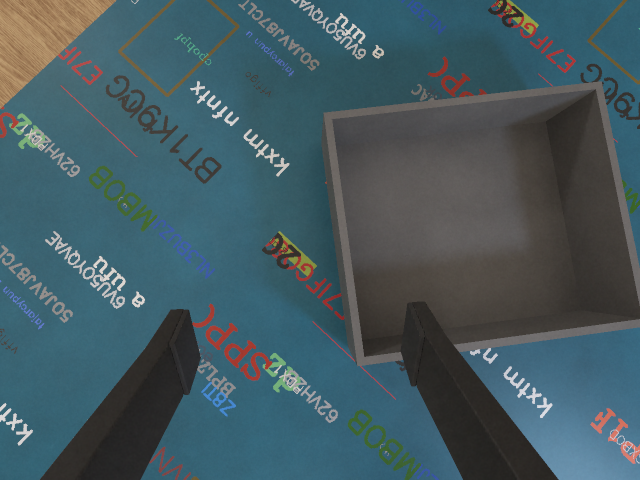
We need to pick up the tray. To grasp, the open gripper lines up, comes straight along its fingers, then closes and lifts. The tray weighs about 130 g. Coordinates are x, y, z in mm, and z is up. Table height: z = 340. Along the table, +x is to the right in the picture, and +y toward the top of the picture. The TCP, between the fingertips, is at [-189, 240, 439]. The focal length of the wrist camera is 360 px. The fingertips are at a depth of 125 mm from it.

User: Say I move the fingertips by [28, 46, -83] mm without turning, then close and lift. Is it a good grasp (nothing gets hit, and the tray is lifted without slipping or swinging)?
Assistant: Yes.

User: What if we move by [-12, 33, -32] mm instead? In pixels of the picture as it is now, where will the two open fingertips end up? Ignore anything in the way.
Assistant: [192, 245] and [356, 241]

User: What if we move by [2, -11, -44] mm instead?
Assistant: [229, 342] and [384, 337]

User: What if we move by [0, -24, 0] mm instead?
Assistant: [193, 407] and [405, 399]

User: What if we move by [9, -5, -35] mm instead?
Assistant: [240, 331] and [402, 326]
